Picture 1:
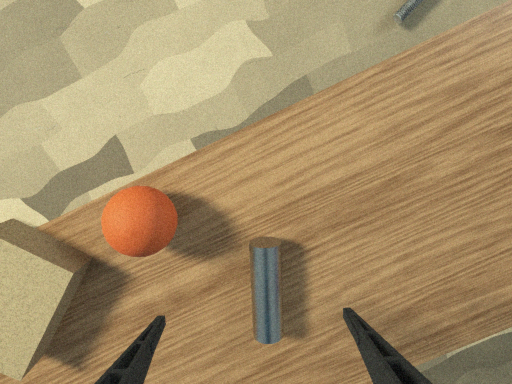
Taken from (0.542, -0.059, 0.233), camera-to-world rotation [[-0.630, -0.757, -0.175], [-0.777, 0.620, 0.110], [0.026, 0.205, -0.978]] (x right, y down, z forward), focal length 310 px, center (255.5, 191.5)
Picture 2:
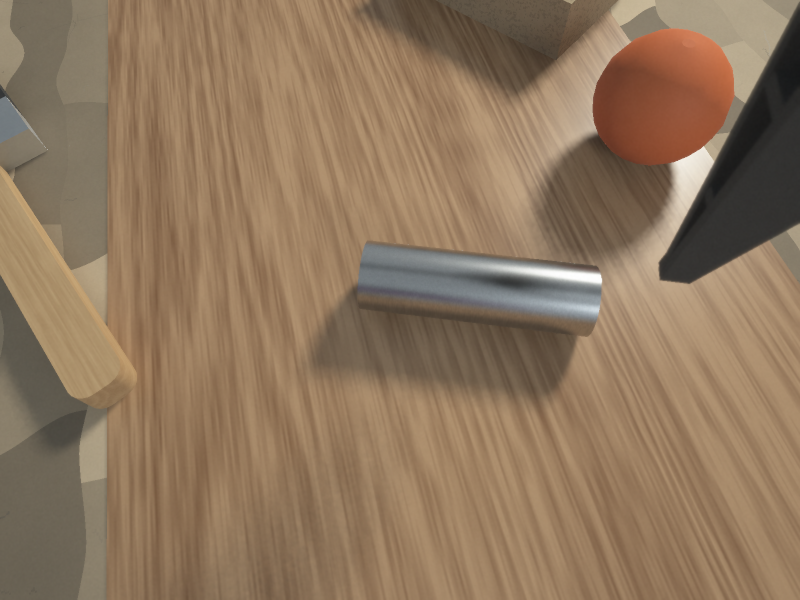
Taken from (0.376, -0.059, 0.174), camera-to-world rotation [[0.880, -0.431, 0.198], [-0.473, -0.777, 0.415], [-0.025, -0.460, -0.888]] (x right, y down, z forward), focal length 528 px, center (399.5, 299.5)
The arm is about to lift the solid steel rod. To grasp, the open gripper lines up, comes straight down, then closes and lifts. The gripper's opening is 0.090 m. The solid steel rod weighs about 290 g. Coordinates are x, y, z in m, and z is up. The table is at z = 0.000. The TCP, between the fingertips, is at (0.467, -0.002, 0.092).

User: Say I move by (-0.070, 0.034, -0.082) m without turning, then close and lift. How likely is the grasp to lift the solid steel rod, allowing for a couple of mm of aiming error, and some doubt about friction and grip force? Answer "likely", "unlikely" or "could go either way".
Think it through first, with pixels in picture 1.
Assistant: Open fingertips: (219, 341) and (328, 336)
Their height above the table: 0.010 m
Way in: clear.
Between the pads: nothing. They close 0.005 m to the side of it.
Answer: unlikely

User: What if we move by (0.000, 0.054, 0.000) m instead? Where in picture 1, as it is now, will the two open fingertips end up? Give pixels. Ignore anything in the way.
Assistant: (88, 379) and (260, 371)

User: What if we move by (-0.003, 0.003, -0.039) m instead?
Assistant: (180, 288) and (322, 282)

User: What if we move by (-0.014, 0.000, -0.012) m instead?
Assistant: (188, 323) and (350, 316)

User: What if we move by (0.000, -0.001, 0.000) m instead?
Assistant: (166, 318) and (344, 311)
